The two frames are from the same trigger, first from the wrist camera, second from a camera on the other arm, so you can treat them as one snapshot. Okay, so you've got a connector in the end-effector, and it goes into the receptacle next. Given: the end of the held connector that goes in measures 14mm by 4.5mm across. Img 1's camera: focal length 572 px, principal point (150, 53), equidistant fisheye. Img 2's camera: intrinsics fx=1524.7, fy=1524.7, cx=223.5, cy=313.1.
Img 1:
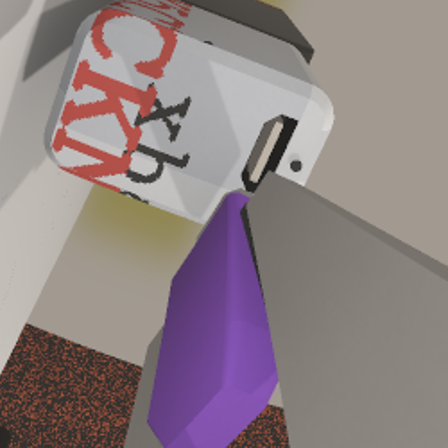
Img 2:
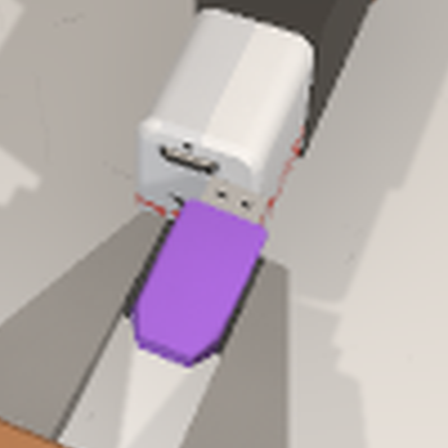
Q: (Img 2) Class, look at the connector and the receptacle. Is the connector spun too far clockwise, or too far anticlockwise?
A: clockwise
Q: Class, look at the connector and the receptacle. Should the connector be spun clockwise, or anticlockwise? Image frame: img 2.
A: anticlockwise
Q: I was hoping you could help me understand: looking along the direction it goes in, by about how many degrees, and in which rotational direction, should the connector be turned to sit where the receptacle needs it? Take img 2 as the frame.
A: 7° counterclockwise
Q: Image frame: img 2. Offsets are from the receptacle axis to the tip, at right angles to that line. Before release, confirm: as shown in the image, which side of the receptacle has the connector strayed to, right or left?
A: Right
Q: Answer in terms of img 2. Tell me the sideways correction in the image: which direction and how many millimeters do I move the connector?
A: Left, 13.5 mm
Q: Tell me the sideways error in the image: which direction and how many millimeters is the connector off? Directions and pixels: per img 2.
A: Right, 13.5 mm
